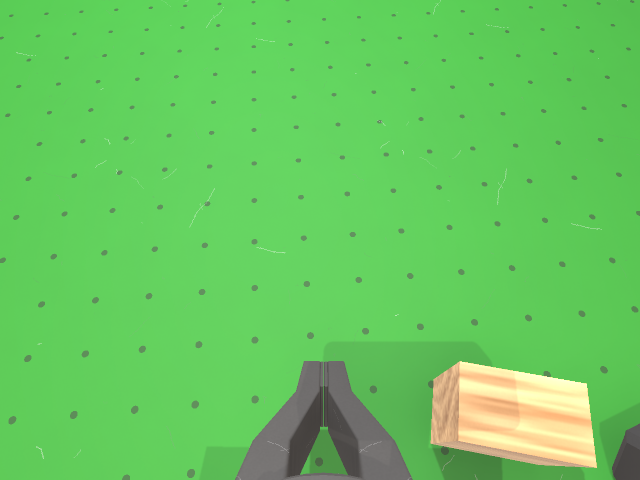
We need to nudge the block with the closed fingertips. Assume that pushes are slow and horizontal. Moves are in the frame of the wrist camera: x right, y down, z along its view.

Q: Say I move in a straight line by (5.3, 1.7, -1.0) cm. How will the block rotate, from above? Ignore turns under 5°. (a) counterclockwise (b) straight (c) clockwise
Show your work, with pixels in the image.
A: The push goes from (323, 381) to (462, 434).
In the image, it goes mostly right.
The center of mass is at (501, 416). Projected to the push's height, it's at (507, 415).
The push's line passes below the center of mass.
Pushing right, below the center of mass, turns it counterclockwise.
Answer: a
